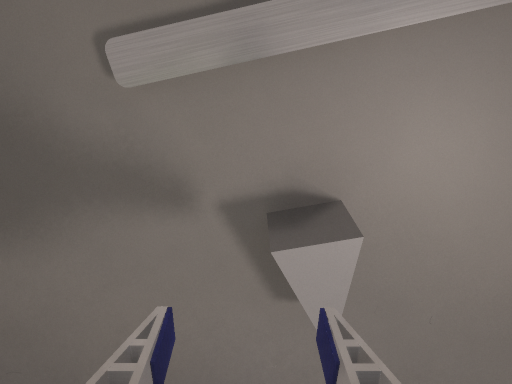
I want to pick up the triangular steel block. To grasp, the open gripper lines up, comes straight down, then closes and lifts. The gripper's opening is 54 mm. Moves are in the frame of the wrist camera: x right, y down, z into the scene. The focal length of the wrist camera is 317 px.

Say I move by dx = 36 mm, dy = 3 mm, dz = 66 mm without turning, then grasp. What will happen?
It's held firmly, and lifts cleanly.
